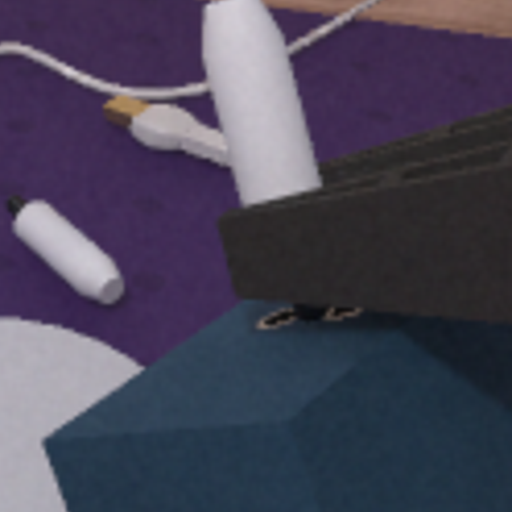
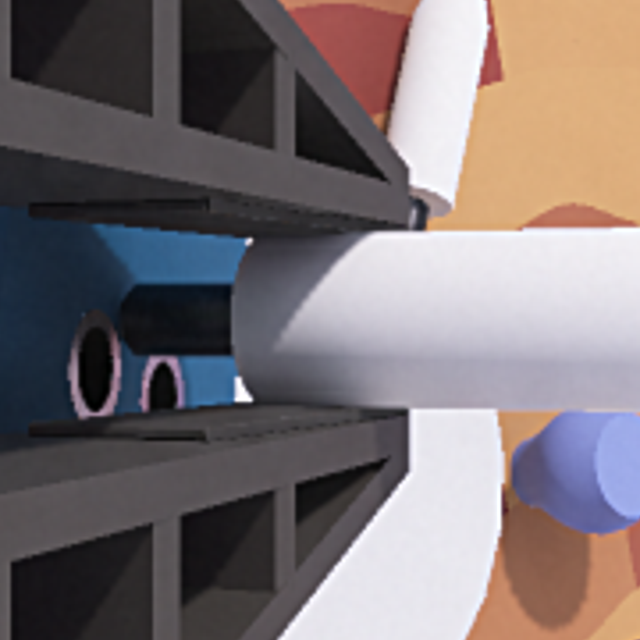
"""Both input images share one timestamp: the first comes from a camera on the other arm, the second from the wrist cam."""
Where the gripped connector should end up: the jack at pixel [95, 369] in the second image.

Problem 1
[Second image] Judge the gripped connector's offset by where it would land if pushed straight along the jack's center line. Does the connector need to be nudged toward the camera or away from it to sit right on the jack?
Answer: Toward it
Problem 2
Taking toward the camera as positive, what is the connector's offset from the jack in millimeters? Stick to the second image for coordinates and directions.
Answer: -4.4 mm
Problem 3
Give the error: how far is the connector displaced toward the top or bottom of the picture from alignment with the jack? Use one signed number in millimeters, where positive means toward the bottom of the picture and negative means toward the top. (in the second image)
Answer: -3.6 mm
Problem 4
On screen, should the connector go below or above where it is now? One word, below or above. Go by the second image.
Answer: below
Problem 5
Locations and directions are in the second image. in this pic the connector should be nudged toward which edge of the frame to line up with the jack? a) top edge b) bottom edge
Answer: b
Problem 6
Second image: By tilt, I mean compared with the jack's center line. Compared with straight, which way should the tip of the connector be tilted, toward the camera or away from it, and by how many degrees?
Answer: Toward the camera, 5°
